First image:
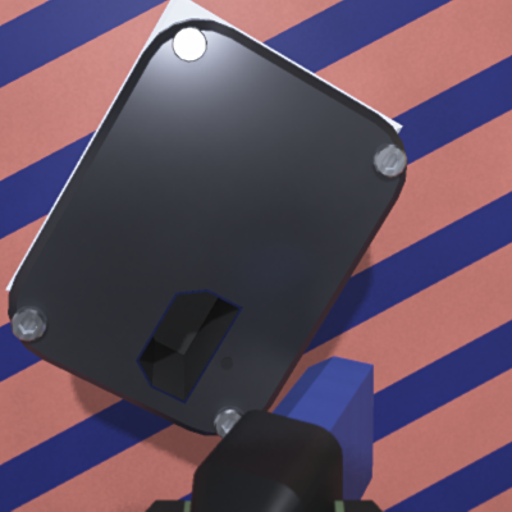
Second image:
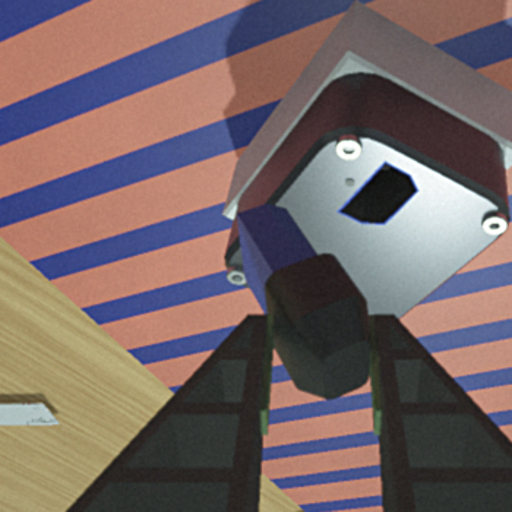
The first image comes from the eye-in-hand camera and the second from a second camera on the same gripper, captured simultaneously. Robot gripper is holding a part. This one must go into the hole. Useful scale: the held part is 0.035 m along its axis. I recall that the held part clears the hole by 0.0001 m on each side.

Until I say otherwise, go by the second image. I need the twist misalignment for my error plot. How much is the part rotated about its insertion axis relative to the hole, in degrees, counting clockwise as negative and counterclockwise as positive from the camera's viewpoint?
31.1°

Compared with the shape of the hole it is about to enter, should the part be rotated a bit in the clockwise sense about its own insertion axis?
Yes

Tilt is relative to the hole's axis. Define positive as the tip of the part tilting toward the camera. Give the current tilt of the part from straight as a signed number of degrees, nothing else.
-8.7

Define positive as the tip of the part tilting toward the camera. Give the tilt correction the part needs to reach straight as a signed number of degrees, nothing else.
8.7

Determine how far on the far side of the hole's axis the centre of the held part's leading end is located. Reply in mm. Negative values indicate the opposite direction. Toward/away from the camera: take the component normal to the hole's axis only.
-2.0

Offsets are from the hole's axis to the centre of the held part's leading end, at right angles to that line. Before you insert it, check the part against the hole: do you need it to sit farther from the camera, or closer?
Farther

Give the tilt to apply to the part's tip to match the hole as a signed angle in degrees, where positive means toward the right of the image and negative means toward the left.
+31.3°

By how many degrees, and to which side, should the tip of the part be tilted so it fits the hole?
31.3° to the right

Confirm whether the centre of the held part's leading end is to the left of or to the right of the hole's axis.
Left

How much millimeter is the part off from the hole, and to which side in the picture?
22.4 mm to the left
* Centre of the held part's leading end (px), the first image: (341, 412)
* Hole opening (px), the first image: (185, 341)
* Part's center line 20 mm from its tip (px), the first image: (283, 500)
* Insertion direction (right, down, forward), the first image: [-0.11, -0.16, 0.98]
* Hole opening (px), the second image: (381, 197)
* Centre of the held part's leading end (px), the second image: (264, 238)
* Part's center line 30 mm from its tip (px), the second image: (333, 348)
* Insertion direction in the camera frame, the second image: [0.11, -0.70, 0.71]
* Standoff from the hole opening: 17.7 mm
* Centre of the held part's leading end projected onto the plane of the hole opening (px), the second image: (277, 176)
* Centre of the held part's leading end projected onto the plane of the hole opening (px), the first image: (319, 358)

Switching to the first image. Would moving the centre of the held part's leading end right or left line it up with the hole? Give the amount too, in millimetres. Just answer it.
Left, 20.9 mm
